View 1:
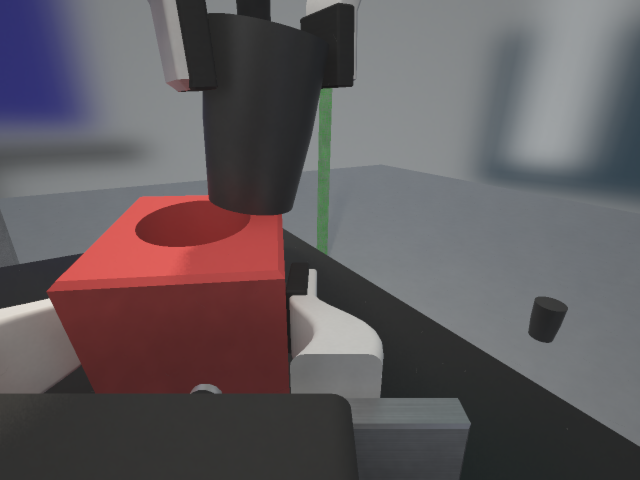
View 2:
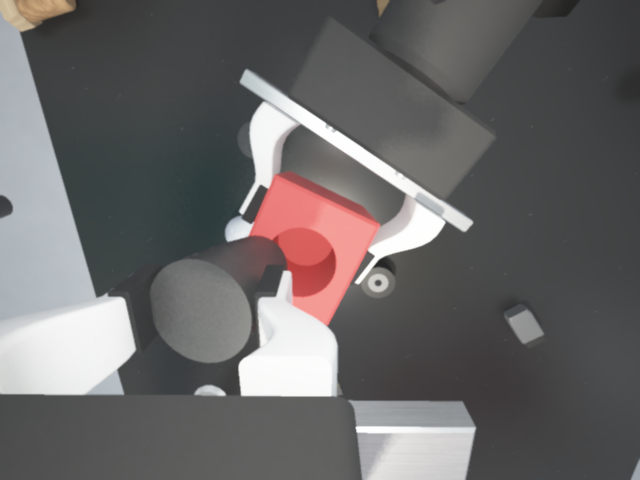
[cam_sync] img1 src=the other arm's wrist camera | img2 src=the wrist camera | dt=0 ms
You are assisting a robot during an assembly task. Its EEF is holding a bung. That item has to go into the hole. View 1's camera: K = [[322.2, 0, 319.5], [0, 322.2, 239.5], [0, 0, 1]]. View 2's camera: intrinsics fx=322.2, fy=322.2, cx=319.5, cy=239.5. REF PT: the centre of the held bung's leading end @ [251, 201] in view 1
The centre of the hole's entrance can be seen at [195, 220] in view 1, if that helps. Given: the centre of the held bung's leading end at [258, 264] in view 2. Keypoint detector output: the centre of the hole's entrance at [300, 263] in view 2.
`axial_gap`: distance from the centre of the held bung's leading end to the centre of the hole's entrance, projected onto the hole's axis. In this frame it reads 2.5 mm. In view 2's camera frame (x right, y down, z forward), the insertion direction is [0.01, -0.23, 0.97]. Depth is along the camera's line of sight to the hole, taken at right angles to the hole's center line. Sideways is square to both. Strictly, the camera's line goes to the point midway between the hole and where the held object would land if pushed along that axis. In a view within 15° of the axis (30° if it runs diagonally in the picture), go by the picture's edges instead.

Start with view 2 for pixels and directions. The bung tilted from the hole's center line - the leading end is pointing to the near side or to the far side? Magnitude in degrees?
5° to the near side

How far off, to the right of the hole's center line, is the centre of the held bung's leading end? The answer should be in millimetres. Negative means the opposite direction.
-15.7

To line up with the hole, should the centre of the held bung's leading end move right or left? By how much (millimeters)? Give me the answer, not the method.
15.7 mm right

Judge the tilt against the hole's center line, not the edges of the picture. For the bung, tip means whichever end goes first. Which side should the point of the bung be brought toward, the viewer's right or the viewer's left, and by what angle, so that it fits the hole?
The viewer's left, 10°

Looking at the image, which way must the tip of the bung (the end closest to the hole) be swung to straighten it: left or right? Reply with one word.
left

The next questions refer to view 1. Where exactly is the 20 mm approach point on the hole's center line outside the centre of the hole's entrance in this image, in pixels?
[182, 149]

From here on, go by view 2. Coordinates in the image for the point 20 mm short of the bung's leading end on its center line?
[237, 282]

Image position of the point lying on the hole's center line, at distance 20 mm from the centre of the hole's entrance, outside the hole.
[296, 279]

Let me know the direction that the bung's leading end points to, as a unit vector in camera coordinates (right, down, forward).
[0.20, -0.23, 0.95]

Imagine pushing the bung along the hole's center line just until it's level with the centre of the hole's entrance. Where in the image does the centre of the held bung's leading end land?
[259, 263]

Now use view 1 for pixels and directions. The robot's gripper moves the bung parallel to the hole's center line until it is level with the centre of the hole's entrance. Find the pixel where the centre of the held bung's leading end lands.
[252, 208]

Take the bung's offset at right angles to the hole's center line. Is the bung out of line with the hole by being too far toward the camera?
No

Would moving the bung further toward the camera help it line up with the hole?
Yes
